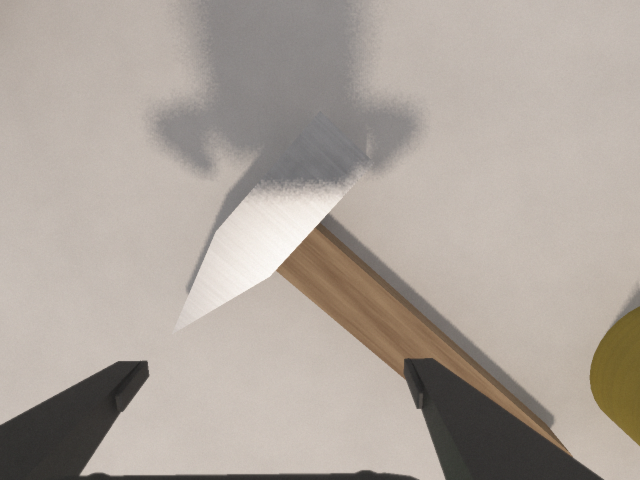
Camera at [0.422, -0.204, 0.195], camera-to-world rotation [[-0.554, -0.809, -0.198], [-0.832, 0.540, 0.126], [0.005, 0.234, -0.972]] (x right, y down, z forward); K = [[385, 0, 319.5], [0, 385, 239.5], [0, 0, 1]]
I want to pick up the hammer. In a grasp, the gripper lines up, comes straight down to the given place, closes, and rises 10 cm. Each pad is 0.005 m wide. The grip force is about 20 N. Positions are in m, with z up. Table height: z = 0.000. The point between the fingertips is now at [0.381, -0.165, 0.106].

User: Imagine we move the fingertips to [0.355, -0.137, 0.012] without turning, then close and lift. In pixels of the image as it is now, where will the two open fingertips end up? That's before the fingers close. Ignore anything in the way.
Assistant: [217, 331] and [344, 330]

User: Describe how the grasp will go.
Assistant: A finger hits the hammer on the way in.

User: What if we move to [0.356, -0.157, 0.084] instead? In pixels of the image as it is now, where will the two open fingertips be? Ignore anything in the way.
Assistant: [207, 399] and [407, 397]

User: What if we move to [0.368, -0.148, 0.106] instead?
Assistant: [132, 436] and [375, 433]

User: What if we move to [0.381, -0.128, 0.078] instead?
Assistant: [100, 375] and [294, 374]

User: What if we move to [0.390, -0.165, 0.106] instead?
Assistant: [127, 342] and [386, 340]
